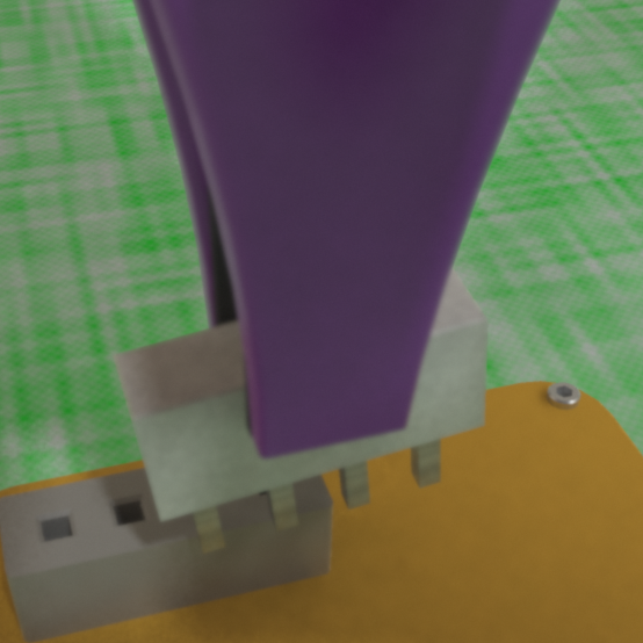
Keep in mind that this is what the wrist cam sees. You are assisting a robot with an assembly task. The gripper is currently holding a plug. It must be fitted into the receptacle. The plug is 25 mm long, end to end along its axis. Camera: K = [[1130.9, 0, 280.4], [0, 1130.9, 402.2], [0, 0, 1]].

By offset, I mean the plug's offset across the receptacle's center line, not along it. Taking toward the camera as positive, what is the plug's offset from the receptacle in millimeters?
5 mm

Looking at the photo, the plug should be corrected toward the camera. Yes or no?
No

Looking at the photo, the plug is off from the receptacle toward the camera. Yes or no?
Yes

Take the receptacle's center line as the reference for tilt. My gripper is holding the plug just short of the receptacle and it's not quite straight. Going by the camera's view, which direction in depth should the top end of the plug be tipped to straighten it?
Away from the camera

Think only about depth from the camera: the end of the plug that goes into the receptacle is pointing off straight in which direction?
Away from the camera

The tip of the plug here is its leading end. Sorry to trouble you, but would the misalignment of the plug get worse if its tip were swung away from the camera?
Yes

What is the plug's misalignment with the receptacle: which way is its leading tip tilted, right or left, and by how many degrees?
Right, 6 degrees

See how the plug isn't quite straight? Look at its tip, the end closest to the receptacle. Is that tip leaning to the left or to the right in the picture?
Right

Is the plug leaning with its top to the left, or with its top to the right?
Top to the left

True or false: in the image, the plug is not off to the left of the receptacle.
True

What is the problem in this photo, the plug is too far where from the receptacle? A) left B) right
B

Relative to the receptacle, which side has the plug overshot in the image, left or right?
Right
